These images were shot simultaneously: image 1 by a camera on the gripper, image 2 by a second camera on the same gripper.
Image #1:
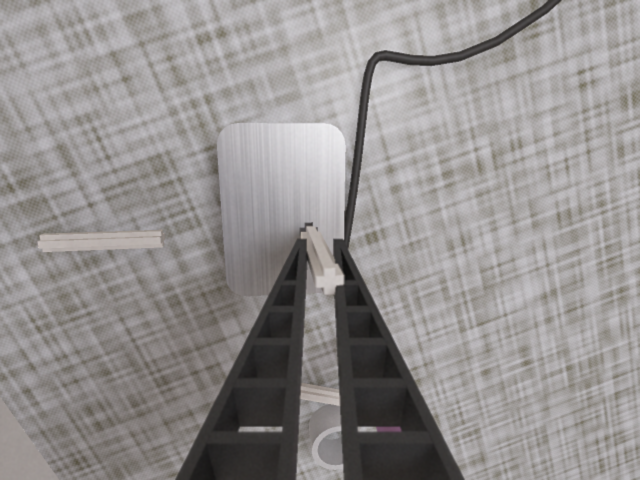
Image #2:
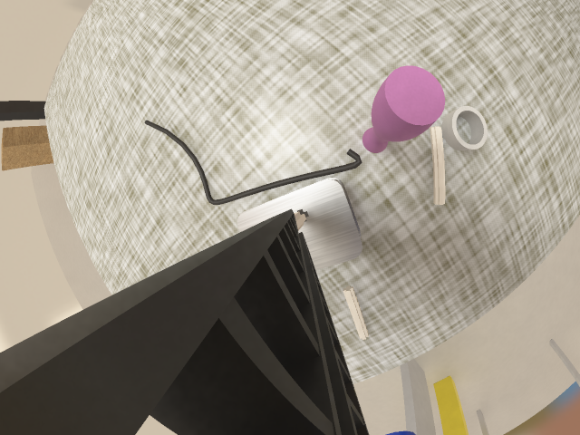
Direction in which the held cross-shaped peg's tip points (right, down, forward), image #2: [0.26, -0.22, 0.94]
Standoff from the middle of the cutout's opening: 8.6 mm
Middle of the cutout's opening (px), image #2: [302, 216]
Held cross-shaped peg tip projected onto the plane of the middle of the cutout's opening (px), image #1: [308, 231]
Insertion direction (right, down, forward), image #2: [0.26, -0.22, 0.94]
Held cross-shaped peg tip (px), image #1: [310, 235]
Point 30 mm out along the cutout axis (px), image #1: [315, 247]
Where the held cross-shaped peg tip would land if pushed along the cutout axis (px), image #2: [301, 215]
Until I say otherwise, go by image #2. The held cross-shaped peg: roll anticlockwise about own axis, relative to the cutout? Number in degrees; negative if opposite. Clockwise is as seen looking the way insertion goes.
0.0
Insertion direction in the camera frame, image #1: [-0.12, -0.26, 0.96]
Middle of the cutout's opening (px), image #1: [308, 231]
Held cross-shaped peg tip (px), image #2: [299, 218]
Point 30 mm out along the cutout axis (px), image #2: [291, 226]
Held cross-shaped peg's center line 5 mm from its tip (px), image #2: [297, 220]
